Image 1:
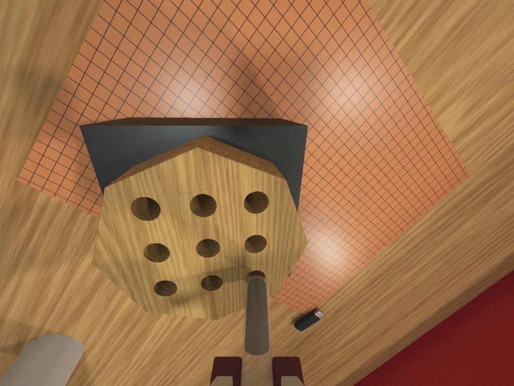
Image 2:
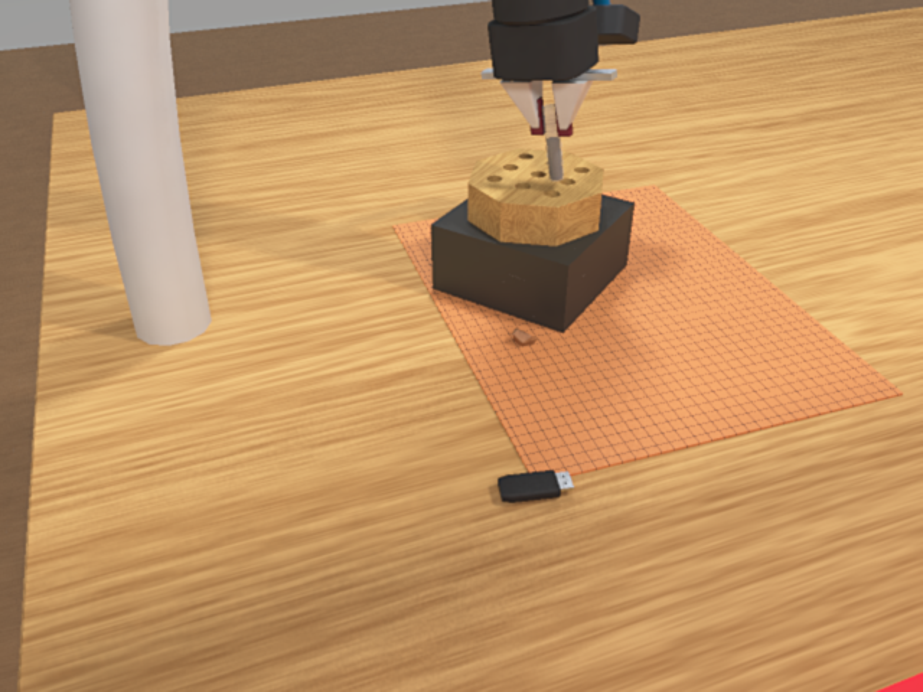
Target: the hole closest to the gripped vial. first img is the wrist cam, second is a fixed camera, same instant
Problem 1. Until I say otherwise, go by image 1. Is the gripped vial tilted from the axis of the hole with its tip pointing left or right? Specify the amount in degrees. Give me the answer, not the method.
right, 9°
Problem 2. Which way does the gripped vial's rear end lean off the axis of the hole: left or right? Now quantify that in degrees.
left, 9°
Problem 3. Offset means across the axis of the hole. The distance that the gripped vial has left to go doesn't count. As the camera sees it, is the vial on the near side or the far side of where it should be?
the near side
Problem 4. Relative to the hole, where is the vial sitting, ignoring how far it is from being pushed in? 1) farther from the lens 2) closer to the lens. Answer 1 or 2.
2
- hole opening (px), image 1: (255, 278)
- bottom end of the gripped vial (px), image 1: (256, 282)
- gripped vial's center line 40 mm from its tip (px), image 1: (256, 370)
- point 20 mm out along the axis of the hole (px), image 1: (260, 308)
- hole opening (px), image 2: (552, 193)
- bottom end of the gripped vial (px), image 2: (556, 179)
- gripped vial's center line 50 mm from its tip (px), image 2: (551, 116)
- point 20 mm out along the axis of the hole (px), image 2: (553, 170)
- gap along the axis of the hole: 9.7 mm
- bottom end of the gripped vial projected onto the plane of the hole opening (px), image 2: (555, 190)
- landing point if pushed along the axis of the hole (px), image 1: (254, 269)
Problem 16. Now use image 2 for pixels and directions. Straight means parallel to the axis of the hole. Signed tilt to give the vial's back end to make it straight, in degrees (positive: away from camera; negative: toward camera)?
-3°
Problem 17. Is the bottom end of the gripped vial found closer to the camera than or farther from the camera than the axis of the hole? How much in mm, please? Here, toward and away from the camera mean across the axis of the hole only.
farther, 6.6 mm
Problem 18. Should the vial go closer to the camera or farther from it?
Closer
